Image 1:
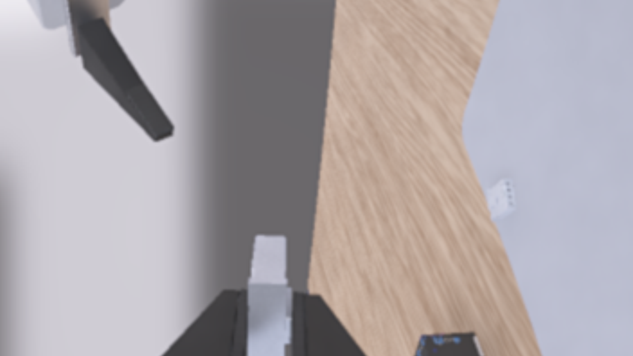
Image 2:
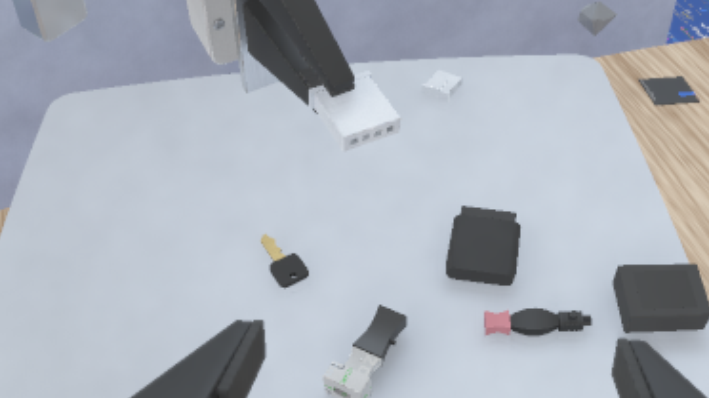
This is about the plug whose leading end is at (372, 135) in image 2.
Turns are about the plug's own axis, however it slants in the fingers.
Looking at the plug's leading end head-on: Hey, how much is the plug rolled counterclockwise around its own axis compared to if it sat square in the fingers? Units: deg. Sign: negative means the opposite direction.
-1.5
